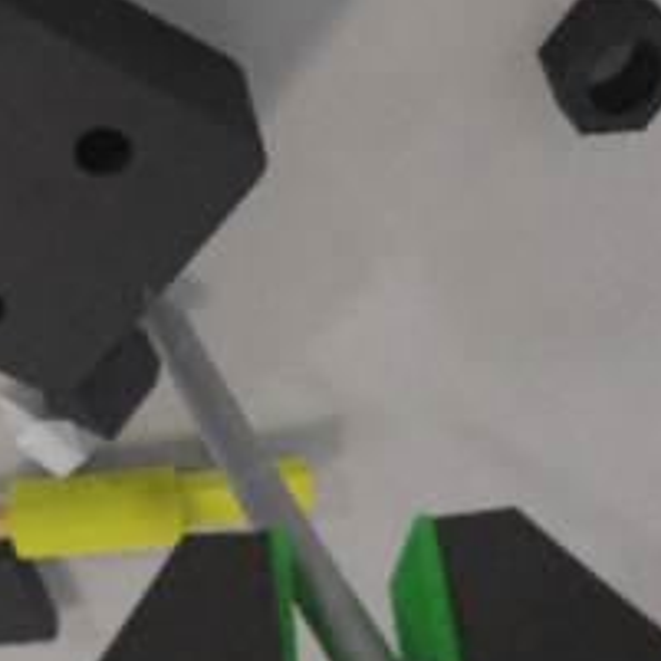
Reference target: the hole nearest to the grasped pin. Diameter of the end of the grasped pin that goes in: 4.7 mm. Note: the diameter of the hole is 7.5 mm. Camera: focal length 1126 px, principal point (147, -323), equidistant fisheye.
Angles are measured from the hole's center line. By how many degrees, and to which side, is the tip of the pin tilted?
15° to the left
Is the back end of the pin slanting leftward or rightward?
It slants rightward.
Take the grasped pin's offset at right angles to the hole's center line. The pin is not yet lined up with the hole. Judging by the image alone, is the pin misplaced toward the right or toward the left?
Toward the right
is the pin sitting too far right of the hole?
yes
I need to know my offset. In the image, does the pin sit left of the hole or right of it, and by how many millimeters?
Right of it, 4 mm
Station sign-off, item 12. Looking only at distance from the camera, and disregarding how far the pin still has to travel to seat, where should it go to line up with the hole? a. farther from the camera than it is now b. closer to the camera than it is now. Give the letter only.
b
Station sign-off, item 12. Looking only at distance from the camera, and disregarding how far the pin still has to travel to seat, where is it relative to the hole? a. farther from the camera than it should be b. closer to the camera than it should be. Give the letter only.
a
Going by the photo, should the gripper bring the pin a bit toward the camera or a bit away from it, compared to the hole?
A bit toward the camera, 7 mm.
